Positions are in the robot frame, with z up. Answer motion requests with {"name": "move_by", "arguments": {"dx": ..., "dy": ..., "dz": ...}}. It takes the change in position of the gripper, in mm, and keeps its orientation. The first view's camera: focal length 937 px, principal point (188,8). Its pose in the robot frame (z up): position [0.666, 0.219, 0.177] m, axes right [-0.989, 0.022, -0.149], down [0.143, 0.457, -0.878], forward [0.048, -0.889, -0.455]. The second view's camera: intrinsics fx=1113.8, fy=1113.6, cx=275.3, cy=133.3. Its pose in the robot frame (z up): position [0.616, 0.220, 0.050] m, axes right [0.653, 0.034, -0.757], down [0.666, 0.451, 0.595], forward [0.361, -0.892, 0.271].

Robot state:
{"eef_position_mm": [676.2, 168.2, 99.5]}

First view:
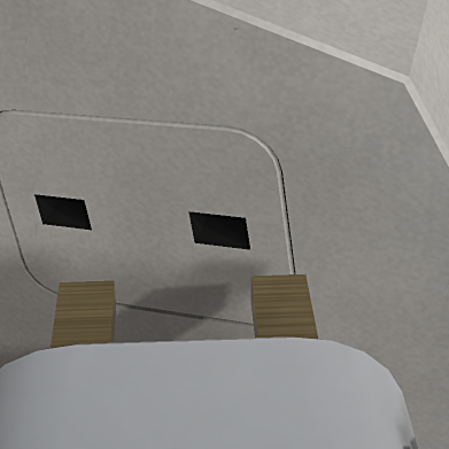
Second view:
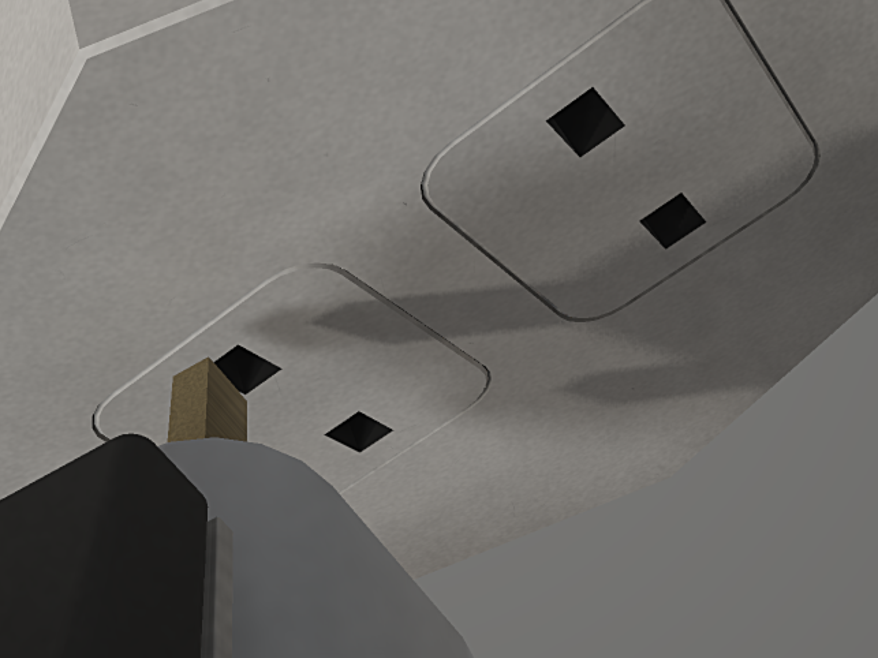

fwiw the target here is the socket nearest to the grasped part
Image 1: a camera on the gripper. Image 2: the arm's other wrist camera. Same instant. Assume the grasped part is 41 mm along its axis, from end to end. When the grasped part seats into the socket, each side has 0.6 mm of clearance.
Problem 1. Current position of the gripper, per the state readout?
[676.2, 168.2, 99.5]
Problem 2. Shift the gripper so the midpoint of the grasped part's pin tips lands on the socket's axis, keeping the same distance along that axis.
{"name": "move_by", "arguments": {"dx": 9.1, "dy": -3.4, "dz": 0.0}}
